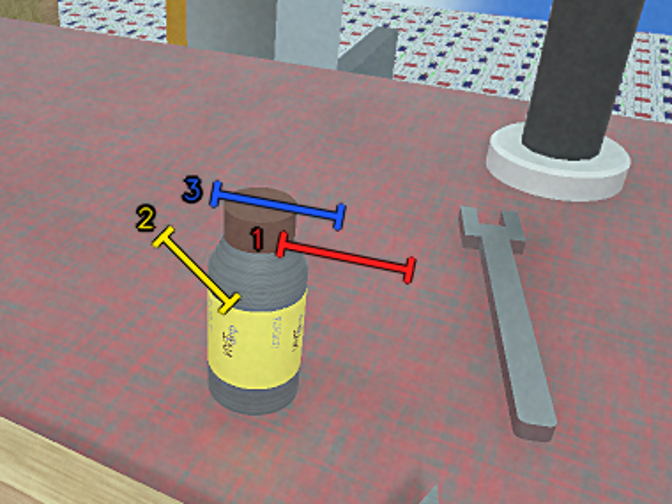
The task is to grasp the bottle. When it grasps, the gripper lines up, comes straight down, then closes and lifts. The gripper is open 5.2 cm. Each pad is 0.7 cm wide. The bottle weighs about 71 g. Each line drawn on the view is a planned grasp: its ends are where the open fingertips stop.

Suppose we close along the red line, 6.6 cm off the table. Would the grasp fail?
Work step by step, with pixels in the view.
Open fingertips: (281, 244) and (409, 270)
Way in: a finger hits the bottle at (276, 189).
Answer: Yes
